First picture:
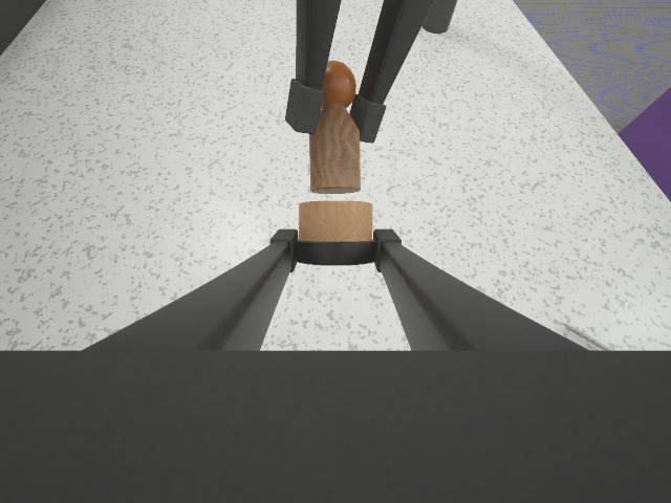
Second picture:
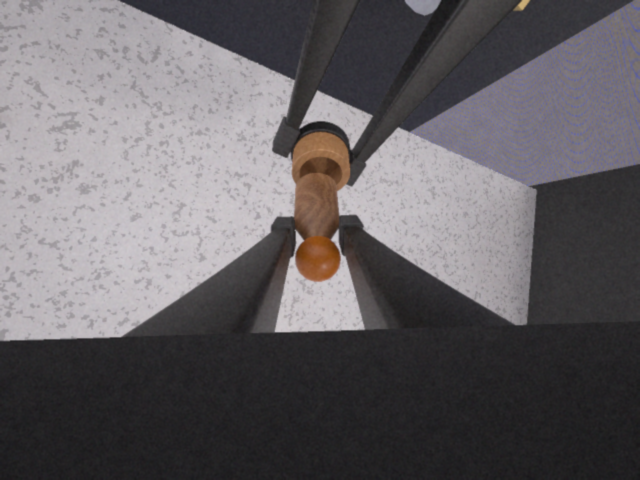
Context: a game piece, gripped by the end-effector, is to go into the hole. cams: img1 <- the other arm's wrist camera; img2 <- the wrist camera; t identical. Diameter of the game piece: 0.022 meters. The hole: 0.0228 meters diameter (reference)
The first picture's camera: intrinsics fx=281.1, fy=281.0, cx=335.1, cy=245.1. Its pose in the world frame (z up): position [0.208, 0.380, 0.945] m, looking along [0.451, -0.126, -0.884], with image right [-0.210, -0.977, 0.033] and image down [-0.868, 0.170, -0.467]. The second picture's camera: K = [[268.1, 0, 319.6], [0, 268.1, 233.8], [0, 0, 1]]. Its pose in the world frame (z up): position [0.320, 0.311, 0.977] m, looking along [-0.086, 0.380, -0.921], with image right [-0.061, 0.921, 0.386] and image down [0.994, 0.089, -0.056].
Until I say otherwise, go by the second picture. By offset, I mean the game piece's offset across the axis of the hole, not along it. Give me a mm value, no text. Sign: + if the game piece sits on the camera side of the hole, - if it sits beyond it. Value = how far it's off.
-4.5
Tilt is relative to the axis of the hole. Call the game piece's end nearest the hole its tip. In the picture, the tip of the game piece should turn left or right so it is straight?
right
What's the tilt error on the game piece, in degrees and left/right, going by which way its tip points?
1.5° left
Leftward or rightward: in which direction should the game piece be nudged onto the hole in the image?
Rightward
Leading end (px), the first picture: (335, 191)
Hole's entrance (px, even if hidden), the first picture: (335, 204)
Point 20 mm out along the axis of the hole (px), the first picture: (335, 155)
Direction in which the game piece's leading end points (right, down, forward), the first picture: [0.02, 1.00, 0.07]
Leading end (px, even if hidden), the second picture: (316, 188)
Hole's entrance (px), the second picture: (320, 174)
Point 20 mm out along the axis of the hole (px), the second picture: (320, 201)
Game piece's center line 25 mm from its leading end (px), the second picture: (317, 225)
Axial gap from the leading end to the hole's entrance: 5.9 mm
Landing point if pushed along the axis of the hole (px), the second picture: (316, 181)
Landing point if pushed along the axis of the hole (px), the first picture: (335, 205)
